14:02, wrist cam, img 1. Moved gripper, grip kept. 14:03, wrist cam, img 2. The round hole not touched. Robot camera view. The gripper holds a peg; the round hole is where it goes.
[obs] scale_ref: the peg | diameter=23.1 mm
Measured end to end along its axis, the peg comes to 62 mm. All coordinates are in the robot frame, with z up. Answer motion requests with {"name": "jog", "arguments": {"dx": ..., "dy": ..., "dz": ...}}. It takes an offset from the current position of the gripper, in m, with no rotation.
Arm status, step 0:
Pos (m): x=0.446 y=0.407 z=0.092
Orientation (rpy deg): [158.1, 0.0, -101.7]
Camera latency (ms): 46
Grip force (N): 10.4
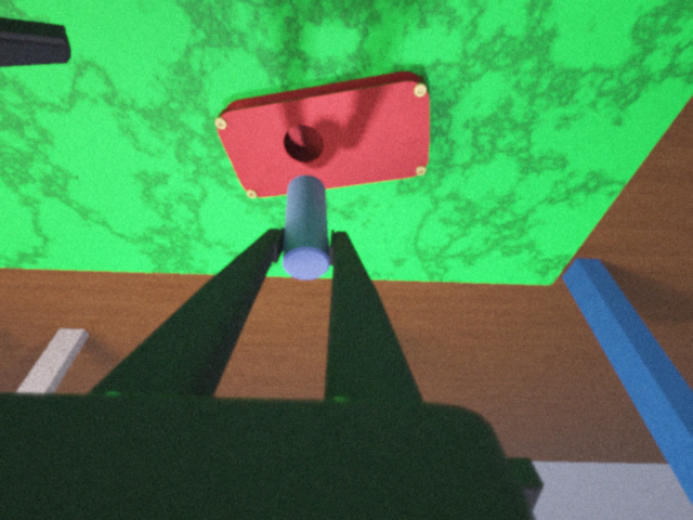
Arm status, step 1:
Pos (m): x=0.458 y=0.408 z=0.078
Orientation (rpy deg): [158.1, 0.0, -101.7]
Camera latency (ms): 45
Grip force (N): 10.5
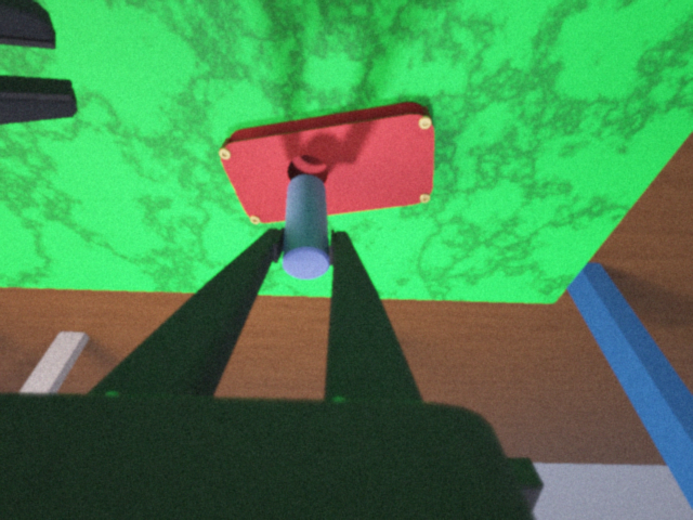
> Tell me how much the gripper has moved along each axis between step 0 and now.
x=0.012 y=0.001 z=-0.014

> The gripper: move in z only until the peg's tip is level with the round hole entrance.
{"name": "jog", "arguments": {"dx": 0.000, "dy": 0.000, "dz": -0.018}}
